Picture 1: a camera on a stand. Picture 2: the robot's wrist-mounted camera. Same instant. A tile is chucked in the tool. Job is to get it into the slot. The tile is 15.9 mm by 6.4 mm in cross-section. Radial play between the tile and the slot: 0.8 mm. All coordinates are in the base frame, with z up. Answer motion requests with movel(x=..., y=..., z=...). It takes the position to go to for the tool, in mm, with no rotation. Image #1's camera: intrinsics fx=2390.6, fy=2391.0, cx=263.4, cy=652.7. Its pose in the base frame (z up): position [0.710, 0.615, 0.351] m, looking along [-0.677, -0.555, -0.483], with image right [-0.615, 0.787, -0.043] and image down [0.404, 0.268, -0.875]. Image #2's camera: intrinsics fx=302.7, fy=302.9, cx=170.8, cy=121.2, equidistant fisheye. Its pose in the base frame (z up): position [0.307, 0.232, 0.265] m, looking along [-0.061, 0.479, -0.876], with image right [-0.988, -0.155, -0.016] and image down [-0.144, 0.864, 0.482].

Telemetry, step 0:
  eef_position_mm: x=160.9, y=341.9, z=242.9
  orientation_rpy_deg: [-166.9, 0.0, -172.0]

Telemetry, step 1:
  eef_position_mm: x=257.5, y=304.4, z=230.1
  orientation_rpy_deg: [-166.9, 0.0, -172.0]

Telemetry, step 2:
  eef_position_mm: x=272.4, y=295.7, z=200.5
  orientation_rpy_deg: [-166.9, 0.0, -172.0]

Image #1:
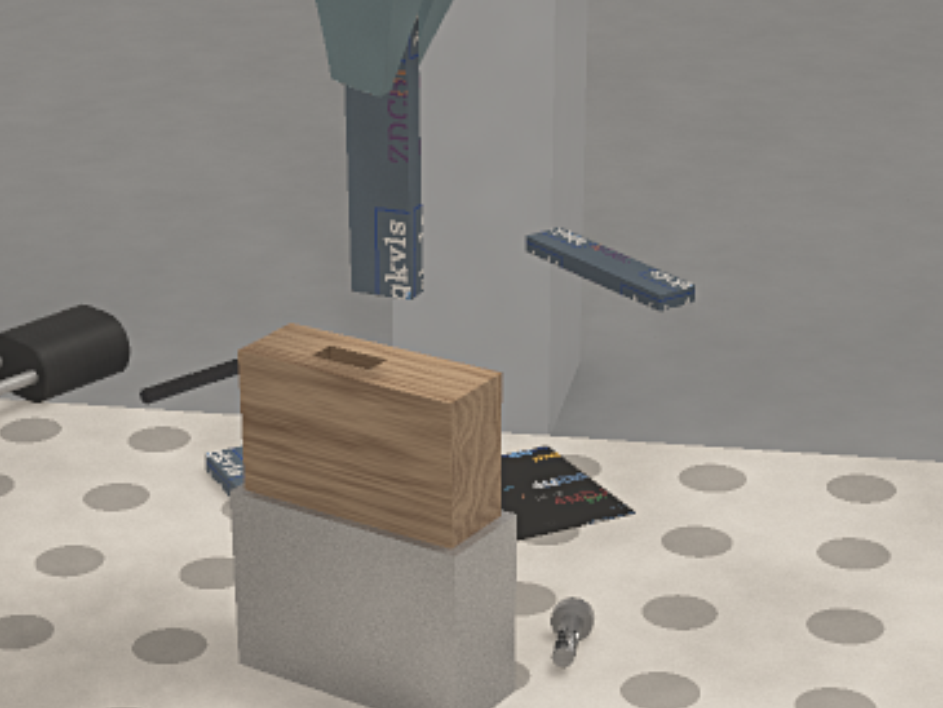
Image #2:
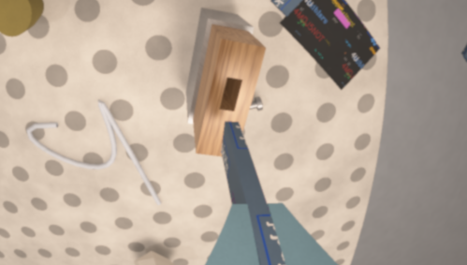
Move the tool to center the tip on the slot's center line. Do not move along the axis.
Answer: movel(x=271.8, y=283.4, z=200.5)

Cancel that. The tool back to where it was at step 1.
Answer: movel(x=257.5, y=304.4, z=230.1)
